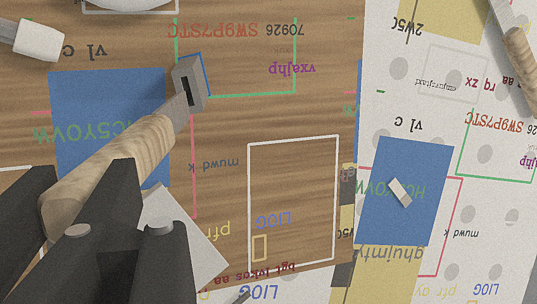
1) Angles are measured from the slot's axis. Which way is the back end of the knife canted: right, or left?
It's canted left.
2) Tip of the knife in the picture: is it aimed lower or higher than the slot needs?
lower
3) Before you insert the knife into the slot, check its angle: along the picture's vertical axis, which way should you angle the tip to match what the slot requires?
Up
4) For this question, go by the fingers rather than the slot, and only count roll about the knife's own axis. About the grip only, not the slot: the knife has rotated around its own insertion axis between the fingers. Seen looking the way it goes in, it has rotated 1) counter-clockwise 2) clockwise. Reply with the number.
1
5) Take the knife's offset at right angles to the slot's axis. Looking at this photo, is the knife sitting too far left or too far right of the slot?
It's sitting too far right.
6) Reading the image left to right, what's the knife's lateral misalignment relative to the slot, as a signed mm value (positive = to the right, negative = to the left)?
+2.2 mm
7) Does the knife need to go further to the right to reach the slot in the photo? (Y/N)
N
